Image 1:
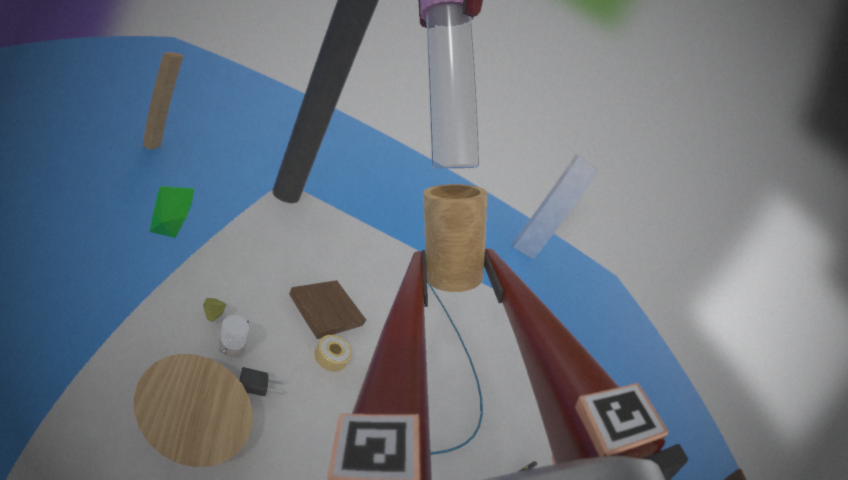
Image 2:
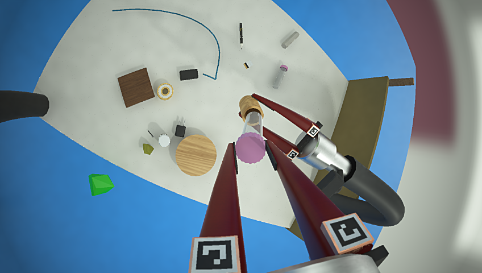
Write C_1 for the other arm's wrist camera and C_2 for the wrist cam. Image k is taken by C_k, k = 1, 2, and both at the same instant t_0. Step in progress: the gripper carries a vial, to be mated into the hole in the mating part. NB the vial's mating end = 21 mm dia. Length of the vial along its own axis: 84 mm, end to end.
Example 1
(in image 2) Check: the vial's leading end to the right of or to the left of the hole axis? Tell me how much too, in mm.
0.1 mm left
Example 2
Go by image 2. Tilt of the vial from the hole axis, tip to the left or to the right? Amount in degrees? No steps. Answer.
8.0° right
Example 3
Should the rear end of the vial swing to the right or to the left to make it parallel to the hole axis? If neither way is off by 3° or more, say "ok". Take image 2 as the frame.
right
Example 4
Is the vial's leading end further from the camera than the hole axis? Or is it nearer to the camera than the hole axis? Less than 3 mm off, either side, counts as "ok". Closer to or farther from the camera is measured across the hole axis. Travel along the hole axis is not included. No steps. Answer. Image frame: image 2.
ok
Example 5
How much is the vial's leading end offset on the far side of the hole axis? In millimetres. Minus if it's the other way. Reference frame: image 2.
-0.5
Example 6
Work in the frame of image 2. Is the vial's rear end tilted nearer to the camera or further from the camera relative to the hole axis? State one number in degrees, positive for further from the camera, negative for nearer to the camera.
-11.2
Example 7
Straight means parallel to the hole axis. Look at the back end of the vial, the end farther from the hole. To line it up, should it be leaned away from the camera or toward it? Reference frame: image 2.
Away
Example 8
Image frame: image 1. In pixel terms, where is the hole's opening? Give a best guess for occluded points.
(455, 191)
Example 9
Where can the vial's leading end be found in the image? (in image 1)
(455, 167)
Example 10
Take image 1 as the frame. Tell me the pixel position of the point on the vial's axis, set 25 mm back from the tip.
(453, 112)
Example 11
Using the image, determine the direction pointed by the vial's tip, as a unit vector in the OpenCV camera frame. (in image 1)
[0.03, 0.98, 0.17]
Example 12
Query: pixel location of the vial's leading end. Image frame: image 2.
(254, 119)
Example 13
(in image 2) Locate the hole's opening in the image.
(252, 116)
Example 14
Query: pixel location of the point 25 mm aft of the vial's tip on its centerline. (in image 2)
(253, 126)
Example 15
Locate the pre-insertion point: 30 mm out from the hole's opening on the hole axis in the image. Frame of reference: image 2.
(256, 126)
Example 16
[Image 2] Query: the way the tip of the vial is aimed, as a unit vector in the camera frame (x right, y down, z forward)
[0.10, -0.39, 0.91]
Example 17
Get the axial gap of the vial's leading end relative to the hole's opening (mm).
11.0
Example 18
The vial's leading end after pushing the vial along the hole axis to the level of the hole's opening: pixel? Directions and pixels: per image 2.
(252, 115)
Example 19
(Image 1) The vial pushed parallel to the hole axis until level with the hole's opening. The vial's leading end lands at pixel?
(455, 191)
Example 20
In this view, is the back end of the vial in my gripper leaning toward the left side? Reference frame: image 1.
Yes
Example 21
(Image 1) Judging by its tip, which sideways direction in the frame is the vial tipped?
Right
